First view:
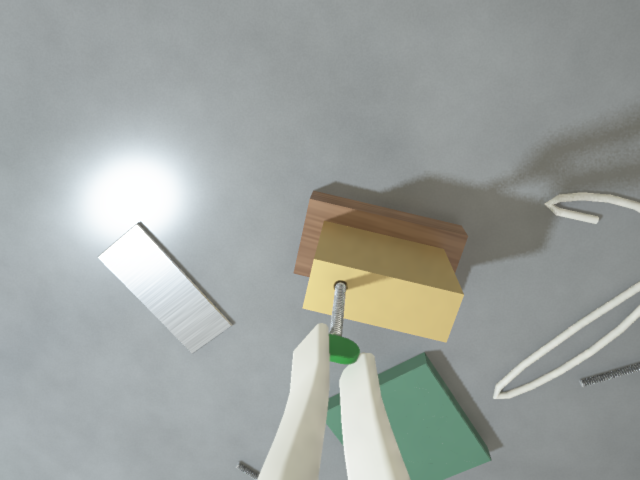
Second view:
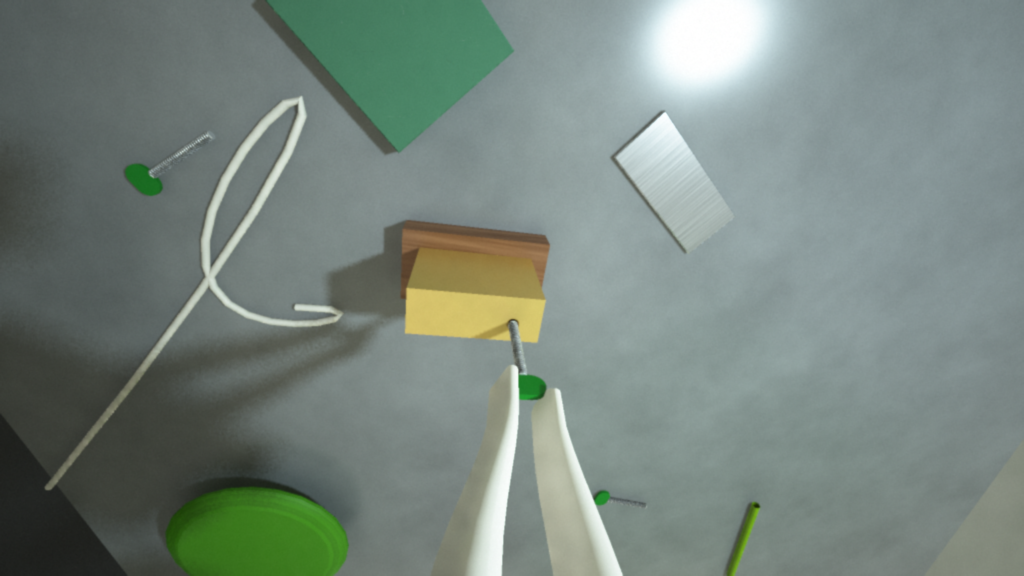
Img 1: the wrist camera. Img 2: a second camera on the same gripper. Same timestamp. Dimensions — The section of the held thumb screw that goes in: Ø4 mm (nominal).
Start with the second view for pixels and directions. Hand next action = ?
It's lined up and straight, so slide it straight in.
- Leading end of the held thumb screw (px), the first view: [340, 287]
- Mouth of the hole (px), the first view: [340, 286]
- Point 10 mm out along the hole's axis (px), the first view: [339, 299]
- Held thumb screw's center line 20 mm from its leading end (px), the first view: [337, 314]
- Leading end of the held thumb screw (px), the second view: [512, 324]
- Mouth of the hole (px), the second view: [512, 324]
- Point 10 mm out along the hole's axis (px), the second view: [515, 337]
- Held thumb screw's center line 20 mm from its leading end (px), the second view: [517, 352]
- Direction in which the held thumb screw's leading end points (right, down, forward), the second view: [-0.09, -0.44, 0.89]
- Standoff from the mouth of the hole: 0.4 mm
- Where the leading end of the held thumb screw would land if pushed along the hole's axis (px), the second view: [512, 324]
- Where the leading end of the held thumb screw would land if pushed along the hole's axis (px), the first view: [340, 286]
